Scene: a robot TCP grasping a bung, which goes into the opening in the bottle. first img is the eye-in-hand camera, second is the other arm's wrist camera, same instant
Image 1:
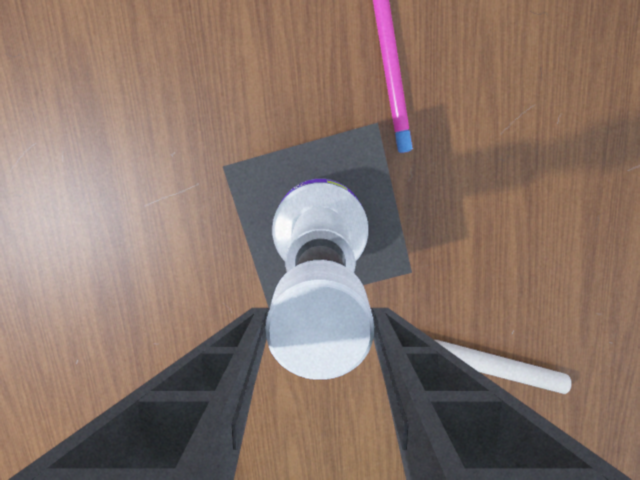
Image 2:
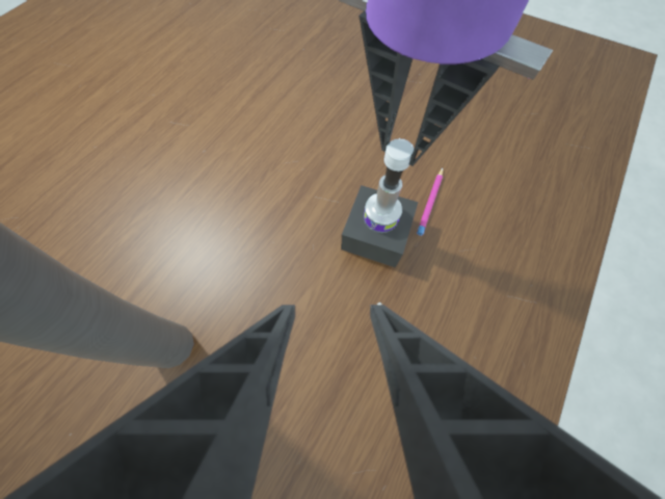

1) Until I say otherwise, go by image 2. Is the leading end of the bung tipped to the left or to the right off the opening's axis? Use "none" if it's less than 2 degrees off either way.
none

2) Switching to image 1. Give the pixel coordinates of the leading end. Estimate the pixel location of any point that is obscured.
x=320, y=268

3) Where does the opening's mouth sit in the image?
x=320, y=263

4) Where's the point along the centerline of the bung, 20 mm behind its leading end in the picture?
x=320, y=291

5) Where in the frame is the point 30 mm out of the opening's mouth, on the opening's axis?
x=320, y=297

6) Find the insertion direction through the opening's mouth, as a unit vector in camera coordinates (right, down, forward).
[0.00, -0.24, 0.97]

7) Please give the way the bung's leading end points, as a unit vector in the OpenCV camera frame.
[0.00, -0.25, 0.97]

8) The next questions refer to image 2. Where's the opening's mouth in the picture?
x=390, y=183

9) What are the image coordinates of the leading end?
x=391, y=179

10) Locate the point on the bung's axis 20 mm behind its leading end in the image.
x=395, y=166

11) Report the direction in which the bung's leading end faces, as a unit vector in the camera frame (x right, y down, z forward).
[0.01, 0.38, 0.92]

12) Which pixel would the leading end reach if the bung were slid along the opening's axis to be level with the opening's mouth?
x=390, y=183

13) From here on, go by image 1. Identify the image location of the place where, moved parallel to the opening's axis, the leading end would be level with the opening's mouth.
x=320, y=263

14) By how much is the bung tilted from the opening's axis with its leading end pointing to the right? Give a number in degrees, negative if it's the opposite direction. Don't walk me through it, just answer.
0.2
